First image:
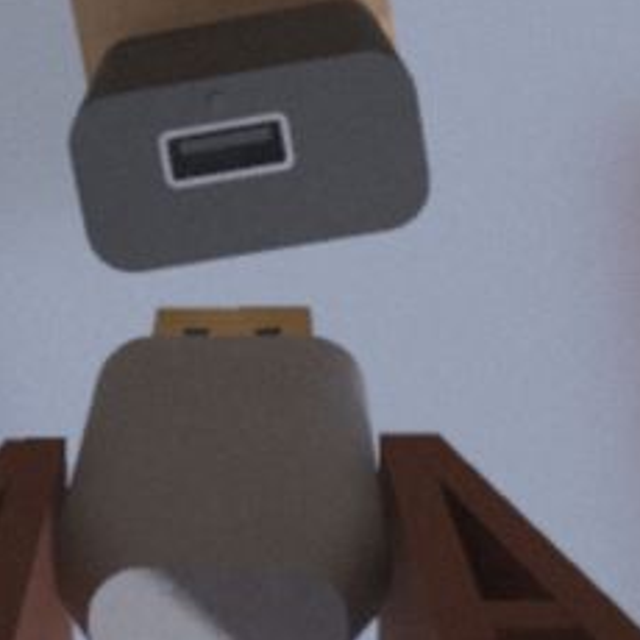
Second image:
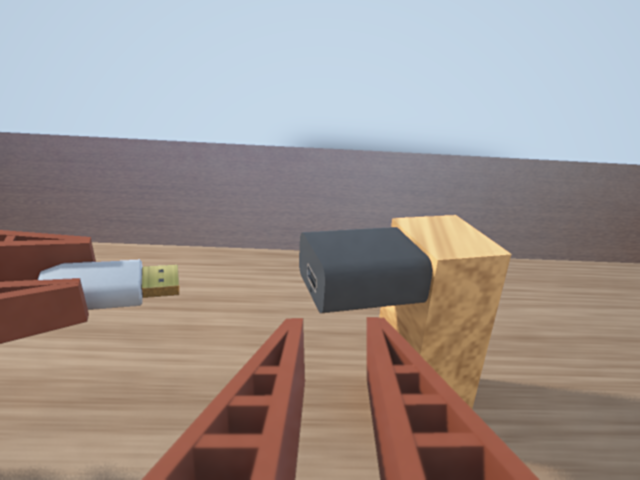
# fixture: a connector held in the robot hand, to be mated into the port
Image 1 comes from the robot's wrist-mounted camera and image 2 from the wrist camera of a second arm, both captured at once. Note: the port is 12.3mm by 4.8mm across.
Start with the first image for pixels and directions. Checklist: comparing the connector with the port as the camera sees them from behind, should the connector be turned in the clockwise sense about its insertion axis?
No

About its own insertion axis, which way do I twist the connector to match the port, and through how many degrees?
Counterclockwise, through 9 degrees.

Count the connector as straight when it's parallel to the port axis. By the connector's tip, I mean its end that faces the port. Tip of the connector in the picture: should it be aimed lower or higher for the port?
lower

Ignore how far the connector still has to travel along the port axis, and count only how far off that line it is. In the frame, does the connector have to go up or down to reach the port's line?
It has to go up in the frame.

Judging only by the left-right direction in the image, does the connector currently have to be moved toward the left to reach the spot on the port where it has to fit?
Yes

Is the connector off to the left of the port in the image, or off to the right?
It's off to the right.
